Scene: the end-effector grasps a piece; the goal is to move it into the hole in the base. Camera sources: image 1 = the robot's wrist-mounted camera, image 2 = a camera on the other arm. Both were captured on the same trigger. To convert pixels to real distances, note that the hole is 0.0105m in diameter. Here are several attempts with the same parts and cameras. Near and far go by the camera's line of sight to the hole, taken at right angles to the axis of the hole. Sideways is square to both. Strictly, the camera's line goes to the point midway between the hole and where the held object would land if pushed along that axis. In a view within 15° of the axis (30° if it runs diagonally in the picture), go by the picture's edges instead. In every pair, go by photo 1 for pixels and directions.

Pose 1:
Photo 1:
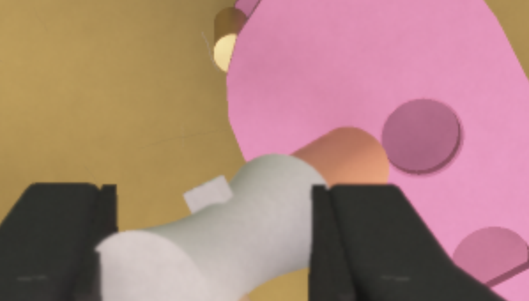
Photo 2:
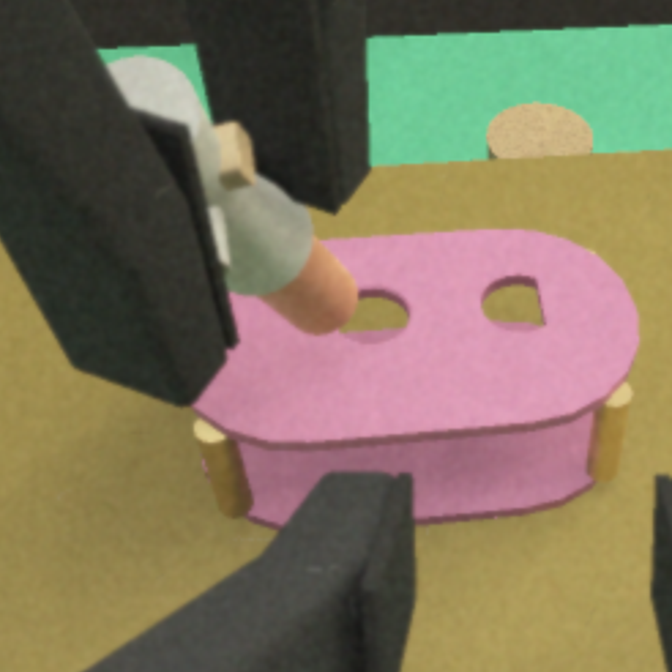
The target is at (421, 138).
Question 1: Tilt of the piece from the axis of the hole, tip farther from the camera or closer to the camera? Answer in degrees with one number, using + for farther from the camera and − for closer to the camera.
15

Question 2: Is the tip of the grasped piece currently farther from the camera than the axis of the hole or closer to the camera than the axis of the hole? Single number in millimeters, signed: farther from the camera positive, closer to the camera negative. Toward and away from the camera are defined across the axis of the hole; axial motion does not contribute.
-5.1

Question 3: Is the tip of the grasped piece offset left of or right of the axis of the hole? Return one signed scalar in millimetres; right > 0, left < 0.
-9.2
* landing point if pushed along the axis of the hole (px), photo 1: (341, 133)

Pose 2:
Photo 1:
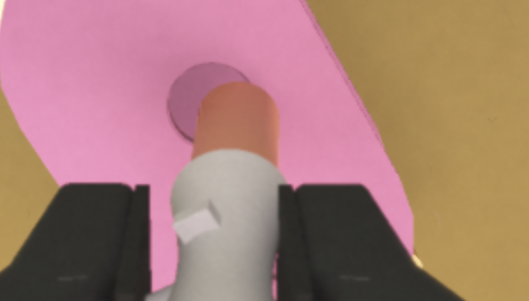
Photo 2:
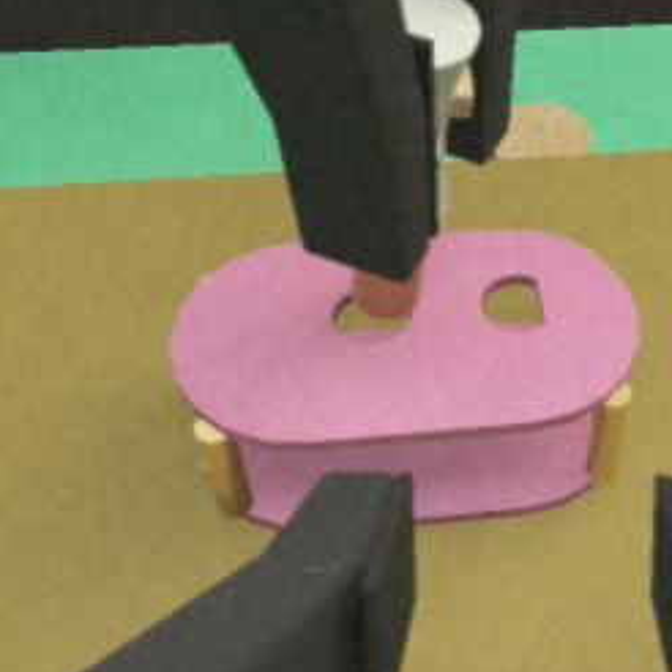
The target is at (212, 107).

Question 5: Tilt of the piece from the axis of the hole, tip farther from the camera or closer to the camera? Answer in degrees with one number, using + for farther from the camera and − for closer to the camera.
-10

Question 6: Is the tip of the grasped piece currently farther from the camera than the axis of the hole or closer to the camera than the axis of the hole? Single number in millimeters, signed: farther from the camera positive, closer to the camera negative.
0.8

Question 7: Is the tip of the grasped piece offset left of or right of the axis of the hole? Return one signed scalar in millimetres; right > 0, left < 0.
3.2
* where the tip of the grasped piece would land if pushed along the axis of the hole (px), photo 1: (238, 113)

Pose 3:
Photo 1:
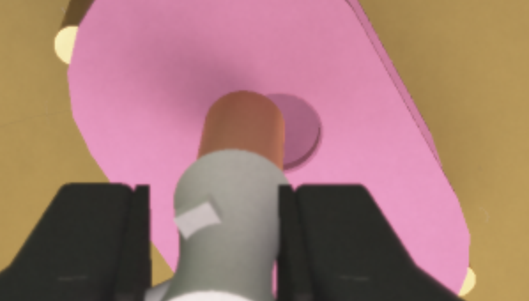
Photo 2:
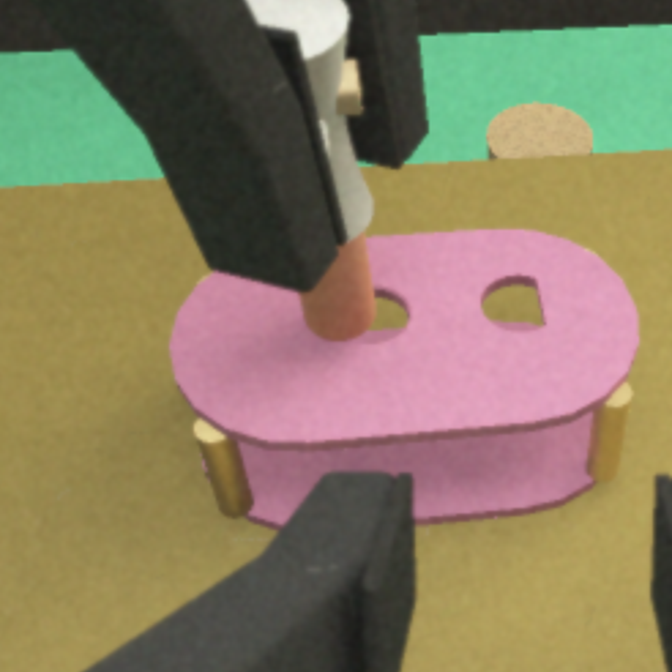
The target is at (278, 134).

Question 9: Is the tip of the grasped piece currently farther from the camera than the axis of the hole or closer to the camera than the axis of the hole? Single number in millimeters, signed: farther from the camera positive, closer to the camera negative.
-2.7

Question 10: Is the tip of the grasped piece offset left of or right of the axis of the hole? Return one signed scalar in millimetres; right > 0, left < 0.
-4.0
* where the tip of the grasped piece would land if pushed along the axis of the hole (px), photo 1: (244, 116)

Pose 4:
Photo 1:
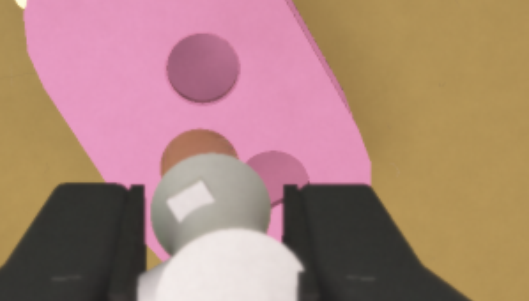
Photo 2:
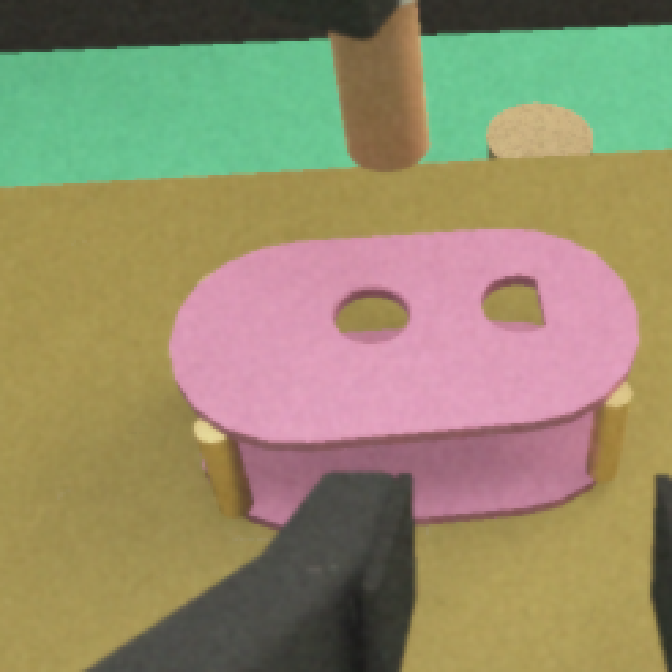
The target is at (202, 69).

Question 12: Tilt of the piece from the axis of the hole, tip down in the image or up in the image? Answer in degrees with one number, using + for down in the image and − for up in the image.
5

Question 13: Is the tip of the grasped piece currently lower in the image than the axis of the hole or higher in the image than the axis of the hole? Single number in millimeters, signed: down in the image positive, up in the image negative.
4.6

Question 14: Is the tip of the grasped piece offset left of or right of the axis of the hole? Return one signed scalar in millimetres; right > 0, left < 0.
-0.1
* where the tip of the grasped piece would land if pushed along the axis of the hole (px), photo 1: (202, 99)
